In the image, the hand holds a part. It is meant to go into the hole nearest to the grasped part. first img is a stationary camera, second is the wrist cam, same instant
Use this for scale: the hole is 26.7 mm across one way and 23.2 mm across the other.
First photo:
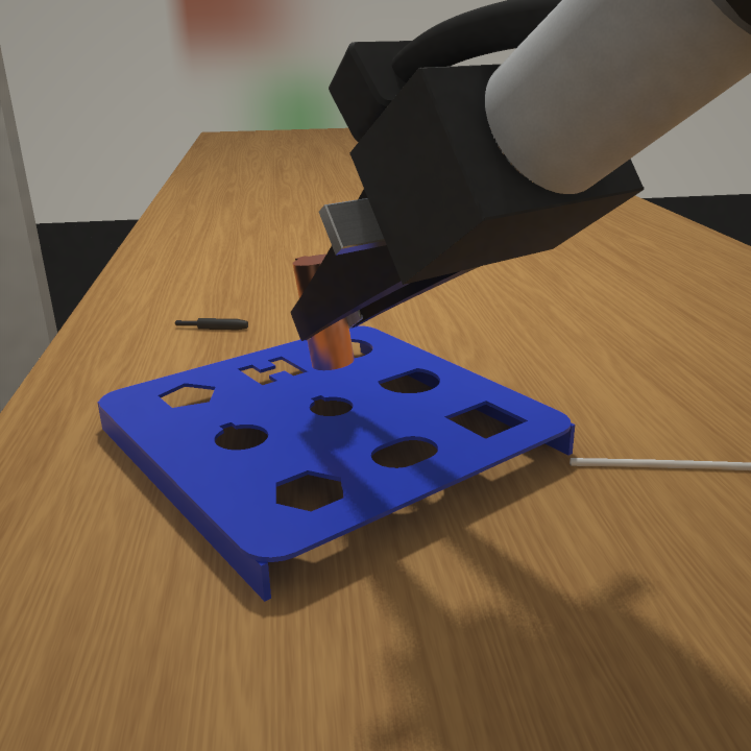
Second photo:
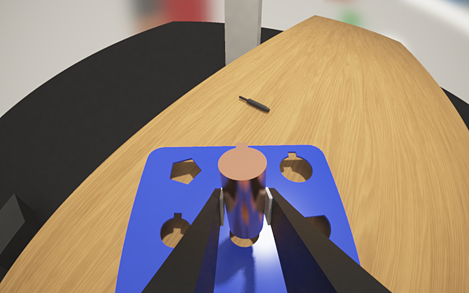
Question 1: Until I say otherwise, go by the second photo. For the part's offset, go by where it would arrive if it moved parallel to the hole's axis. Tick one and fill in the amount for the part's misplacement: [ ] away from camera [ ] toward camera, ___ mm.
Toward camera, 4.2 mm
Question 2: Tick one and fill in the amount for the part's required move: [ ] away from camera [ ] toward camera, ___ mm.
Away from camera, 4.2 mm
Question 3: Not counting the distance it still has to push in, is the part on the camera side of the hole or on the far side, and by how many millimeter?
On the camera side, 4.2 mm.
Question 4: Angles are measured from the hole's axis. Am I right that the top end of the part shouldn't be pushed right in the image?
No
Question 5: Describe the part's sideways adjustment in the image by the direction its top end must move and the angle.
Right, 5°
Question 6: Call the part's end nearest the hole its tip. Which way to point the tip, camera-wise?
Away from the camera.
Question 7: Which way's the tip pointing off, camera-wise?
Toward the camera.
